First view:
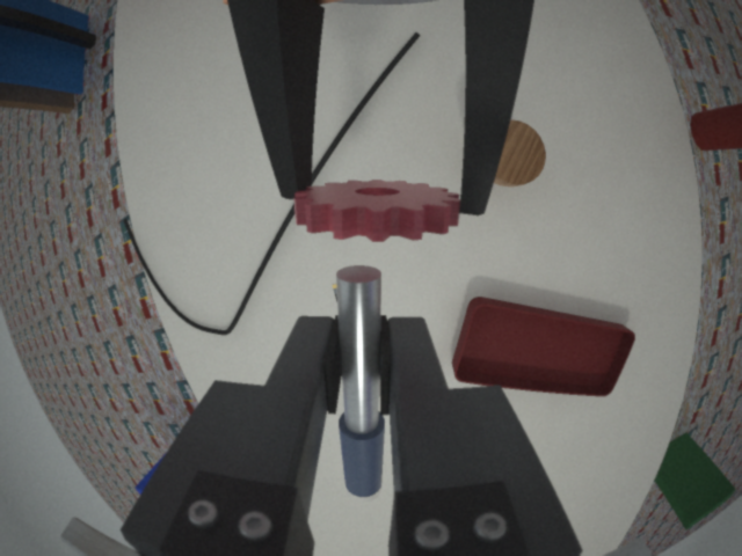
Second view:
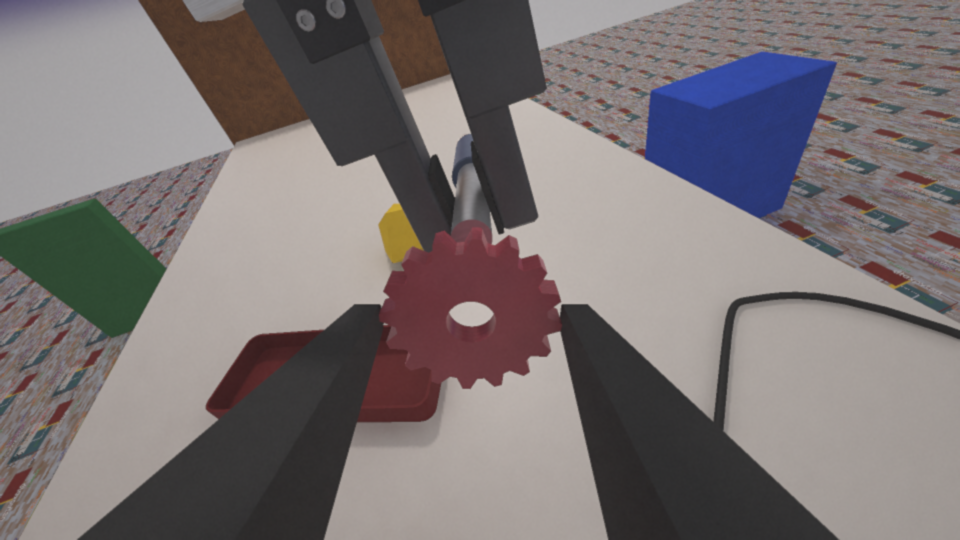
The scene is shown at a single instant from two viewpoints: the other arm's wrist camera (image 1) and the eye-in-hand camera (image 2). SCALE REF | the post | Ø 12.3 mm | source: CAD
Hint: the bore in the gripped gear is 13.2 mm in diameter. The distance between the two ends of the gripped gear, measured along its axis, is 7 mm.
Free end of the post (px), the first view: (358, 273)
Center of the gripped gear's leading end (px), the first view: (377, 214)
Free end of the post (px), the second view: (471, 238)
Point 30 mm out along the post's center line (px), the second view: (471, 298)
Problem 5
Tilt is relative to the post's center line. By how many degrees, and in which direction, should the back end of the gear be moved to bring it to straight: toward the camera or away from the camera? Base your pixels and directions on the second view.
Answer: 3°, away from the camera
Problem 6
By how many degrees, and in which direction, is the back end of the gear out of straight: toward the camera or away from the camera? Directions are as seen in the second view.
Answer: 3°, toward the camera
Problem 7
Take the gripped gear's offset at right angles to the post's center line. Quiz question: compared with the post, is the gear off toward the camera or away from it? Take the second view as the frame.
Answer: Away from it
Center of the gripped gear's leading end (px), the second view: (471, 307)
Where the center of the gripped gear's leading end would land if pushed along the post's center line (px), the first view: (376, 256)
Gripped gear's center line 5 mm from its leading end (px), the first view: (377, 198)
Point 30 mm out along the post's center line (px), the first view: (357, 159)
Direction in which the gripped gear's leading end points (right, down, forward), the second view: [0.00, -0.47, 0.88]
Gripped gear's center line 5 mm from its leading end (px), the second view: (471, 317)
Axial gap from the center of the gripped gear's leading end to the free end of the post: 13.1 mm
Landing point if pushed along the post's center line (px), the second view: (471, 282)
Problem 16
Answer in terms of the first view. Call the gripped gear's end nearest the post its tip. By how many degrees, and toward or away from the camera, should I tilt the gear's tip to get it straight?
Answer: 3 degrees, toward the camera.
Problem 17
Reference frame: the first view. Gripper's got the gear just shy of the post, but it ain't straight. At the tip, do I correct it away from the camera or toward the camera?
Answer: Toward
